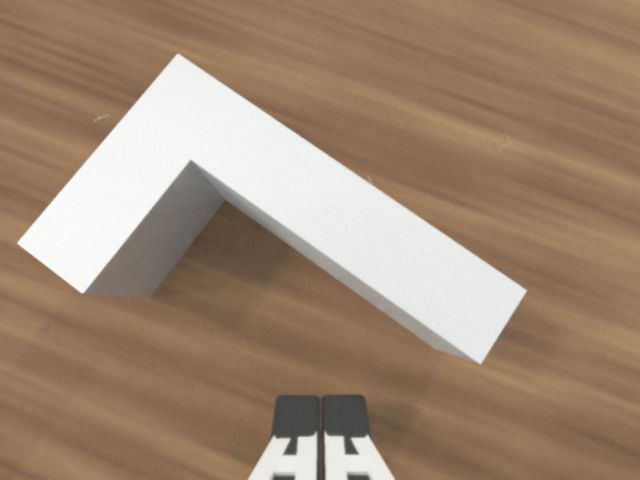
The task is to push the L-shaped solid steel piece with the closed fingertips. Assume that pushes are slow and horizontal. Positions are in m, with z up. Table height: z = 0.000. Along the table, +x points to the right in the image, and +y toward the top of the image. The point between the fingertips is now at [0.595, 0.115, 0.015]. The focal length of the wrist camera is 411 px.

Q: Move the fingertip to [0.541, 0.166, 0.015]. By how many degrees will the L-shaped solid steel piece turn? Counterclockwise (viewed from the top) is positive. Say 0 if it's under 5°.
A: -31
